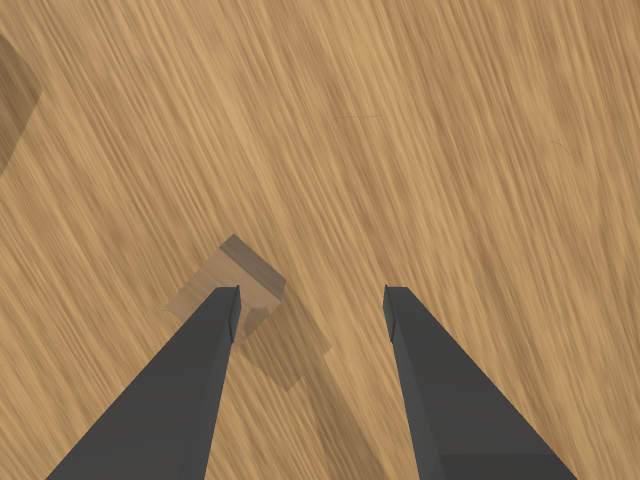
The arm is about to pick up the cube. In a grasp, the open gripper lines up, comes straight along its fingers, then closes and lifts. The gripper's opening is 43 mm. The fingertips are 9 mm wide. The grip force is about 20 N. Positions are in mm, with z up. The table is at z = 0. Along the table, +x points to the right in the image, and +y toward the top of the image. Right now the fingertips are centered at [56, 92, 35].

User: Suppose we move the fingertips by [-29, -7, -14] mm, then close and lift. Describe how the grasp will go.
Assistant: It's held firmly, and lifts cleanly.

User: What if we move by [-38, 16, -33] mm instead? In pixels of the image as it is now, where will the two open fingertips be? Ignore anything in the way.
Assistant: [151, 225] and [268, 225]

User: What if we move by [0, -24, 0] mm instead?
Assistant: [243, 369] and [381, 368]

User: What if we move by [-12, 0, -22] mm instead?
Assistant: [215, 276] and [338, 276]

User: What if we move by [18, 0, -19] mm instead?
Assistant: [302, 278] and [425, 277]
